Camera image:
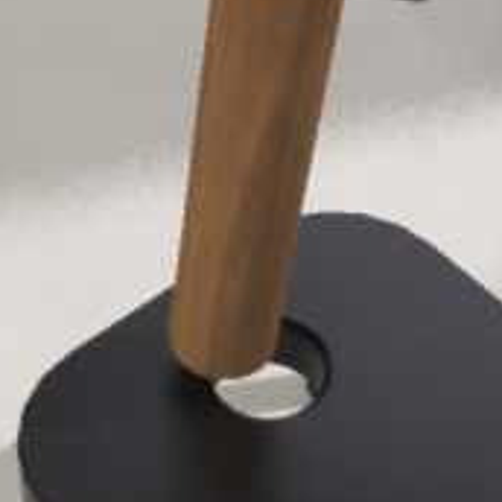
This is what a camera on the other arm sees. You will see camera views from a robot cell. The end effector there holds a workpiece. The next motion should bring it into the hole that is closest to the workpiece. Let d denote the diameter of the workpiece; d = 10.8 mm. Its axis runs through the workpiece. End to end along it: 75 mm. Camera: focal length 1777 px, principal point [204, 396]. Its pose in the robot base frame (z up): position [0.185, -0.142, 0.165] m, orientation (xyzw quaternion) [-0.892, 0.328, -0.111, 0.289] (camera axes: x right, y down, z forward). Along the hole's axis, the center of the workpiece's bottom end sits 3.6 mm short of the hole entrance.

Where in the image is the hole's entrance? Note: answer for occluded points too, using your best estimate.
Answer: [267, 366]
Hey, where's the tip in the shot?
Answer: [222, 338]
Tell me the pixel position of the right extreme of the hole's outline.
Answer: [324, 369]
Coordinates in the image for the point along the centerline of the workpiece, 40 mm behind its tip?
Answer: [272, 24]
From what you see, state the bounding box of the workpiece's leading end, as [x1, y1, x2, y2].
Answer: [168, 297, 275, 379]
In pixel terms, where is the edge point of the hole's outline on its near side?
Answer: [266, 412]
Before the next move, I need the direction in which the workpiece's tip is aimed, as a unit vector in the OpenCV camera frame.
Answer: [-0.10, 0.62, 0.78]
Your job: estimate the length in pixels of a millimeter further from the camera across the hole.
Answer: 7.9
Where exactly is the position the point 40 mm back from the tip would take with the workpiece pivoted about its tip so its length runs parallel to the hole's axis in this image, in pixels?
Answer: [229, 36]
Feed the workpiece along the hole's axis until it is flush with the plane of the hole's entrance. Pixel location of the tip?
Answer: [221, 359]
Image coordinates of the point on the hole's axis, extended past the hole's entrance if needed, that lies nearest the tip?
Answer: [268, 344]
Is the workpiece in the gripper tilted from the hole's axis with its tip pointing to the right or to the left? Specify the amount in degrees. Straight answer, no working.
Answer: Left, 5 degrees
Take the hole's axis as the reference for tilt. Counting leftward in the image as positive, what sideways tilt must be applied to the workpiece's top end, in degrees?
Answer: 5°
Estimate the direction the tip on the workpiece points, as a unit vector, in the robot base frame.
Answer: [-0.10, 0.03, -1.00]
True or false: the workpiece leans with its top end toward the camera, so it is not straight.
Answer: False
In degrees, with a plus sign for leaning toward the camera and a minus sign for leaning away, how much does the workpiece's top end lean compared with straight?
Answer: -3°
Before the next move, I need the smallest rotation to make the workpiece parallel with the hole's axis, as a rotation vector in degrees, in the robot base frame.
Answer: [-1, -5, 0]
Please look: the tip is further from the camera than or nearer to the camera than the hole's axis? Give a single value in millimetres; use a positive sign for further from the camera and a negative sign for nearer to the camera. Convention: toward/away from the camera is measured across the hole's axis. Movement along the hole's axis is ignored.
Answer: +1
